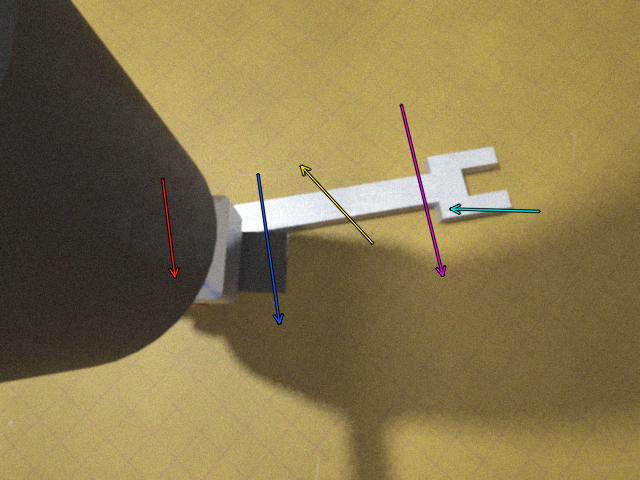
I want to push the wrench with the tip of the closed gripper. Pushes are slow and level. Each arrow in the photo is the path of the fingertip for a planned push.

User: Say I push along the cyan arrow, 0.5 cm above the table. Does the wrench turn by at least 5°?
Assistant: No
